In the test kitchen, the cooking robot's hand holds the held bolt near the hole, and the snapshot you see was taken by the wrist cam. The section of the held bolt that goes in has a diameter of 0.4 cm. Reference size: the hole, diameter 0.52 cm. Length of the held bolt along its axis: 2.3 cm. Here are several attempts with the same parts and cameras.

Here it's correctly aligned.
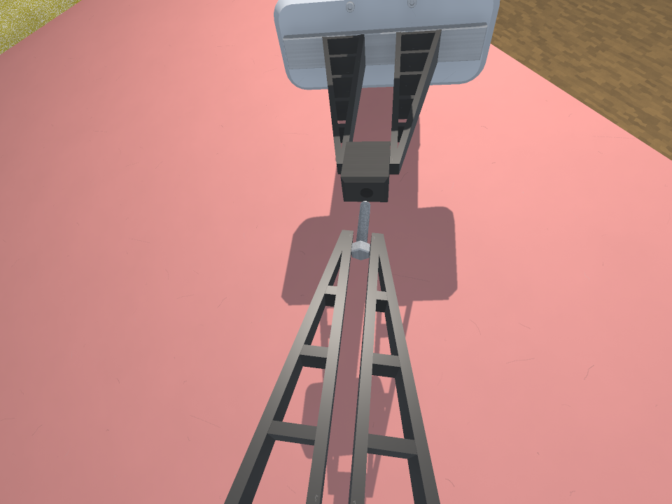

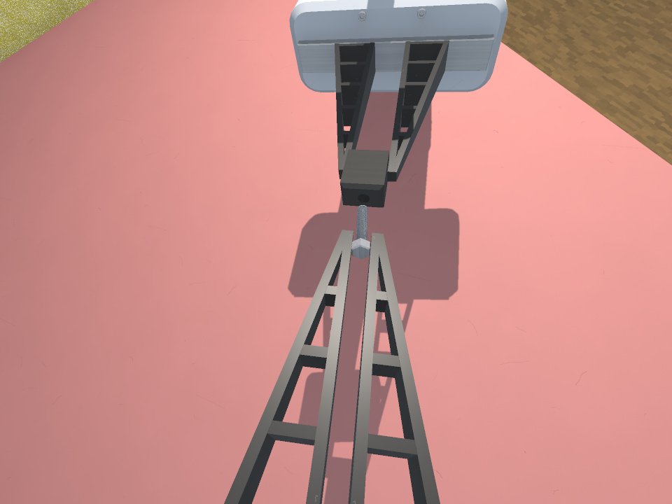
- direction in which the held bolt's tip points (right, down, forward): [0.08, -0.72, 0.69]

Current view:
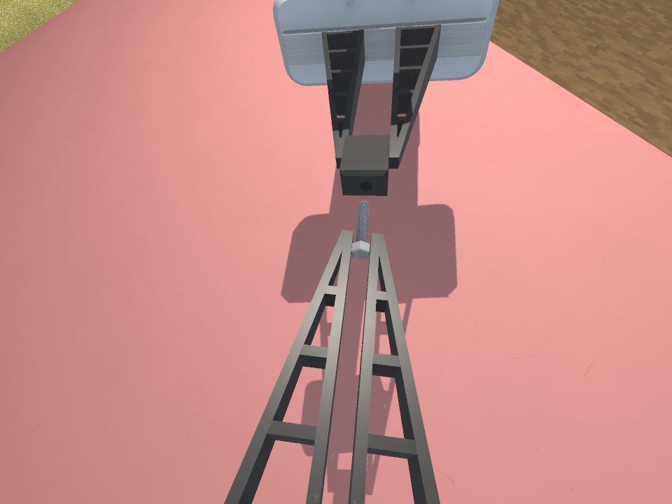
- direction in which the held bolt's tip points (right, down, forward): [0.10, -0.82, 0.57]

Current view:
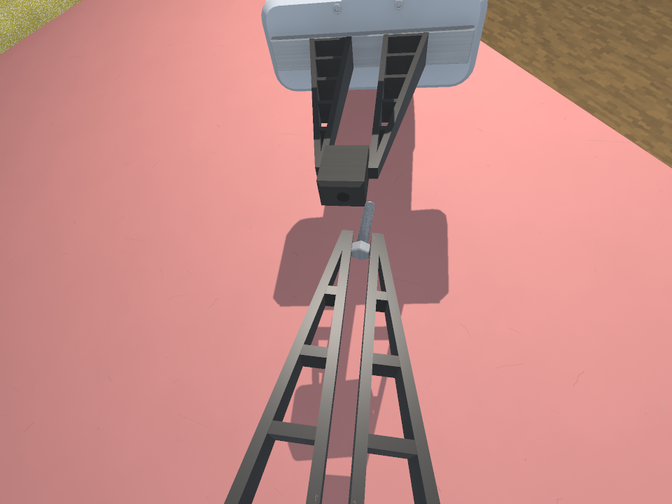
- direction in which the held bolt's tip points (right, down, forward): [0.20, -0.80, 0.56]

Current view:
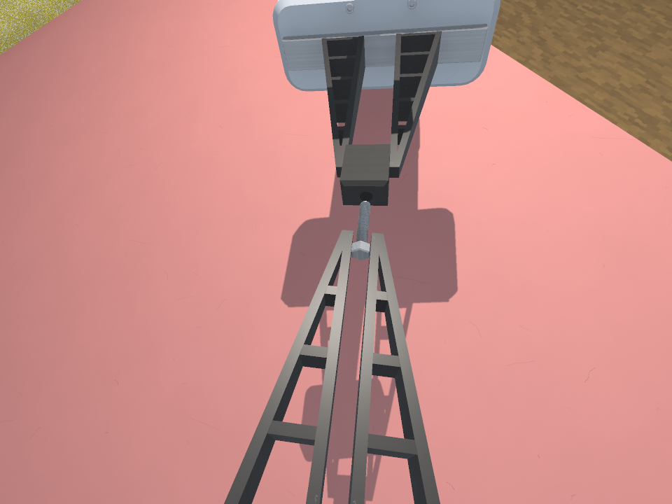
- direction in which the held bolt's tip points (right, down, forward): [0.12, -0.81, 0.57]

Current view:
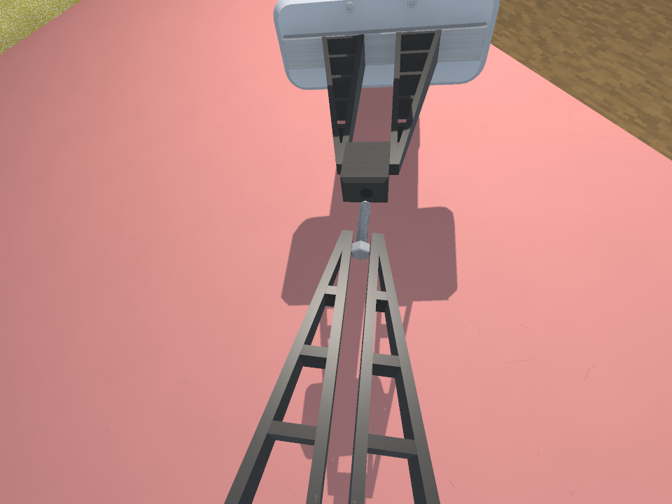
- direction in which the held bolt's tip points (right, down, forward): [0.12, -0.81, 0.57]
